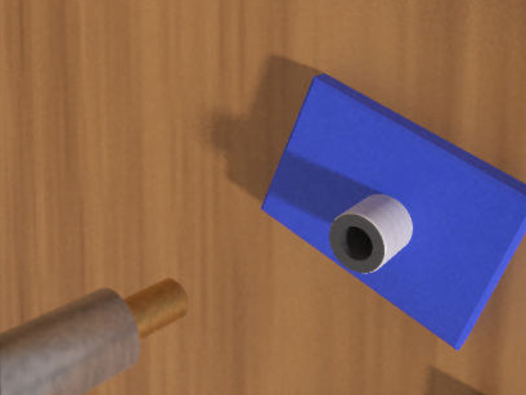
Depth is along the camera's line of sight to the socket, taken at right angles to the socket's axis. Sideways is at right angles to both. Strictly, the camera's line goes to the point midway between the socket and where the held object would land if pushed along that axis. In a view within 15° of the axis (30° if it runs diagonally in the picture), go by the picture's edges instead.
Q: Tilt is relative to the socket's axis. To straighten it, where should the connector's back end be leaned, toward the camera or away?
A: It should be leaned toward the camera.
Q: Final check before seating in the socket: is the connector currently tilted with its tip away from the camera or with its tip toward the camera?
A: It is tilted with its tip 10° toward the camera.
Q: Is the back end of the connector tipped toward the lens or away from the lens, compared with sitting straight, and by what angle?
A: Away from the lens, 10°
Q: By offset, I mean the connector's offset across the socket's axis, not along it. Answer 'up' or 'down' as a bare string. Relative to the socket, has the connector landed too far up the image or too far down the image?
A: up
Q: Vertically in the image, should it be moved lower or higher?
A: Lower
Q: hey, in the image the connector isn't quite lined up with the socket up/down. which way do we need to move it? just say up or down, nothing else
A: down
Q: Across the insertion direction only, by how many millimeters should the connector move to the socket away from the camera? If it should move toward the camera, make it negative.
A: -7 mm
